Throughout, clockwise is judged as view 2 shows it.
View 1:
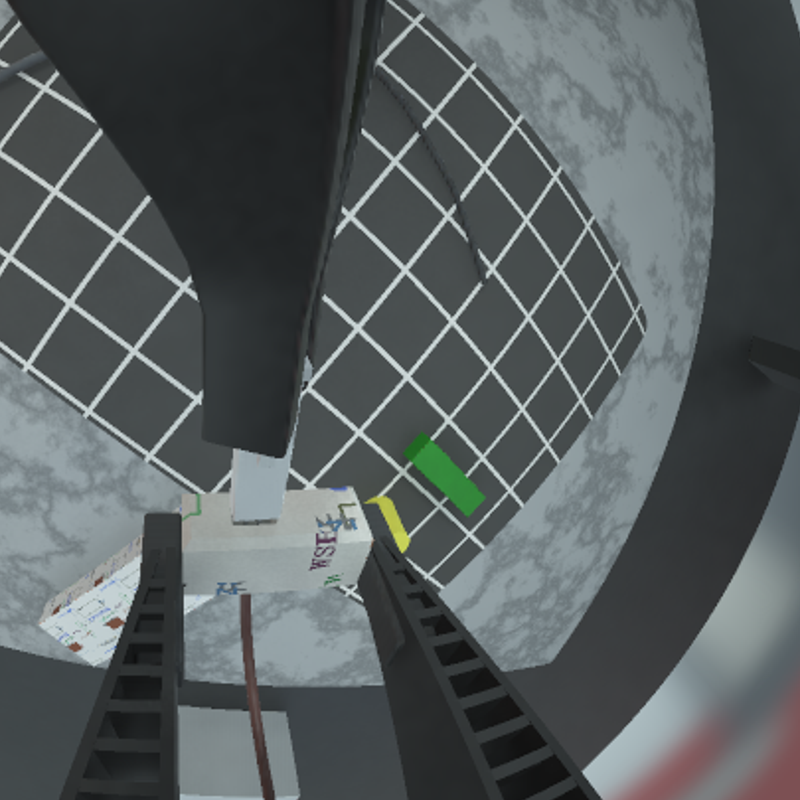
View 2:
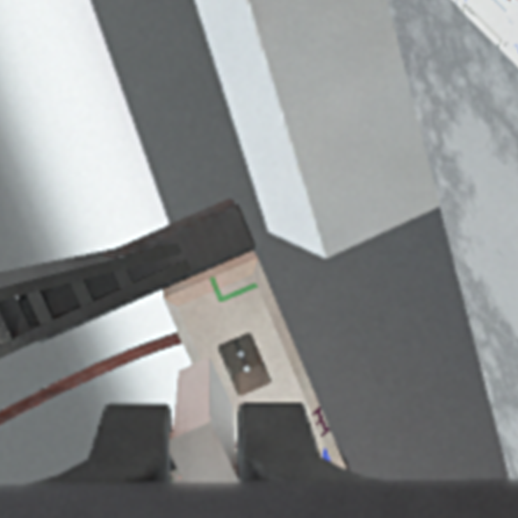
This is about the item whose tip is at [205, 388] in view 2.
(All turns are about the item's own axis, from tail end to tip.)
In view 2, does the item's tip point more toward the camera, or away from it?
away
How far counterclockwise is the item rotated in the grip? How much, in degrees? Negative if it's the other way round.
+24
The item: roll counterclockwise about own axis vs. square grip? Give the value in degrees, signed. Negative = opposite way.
+24
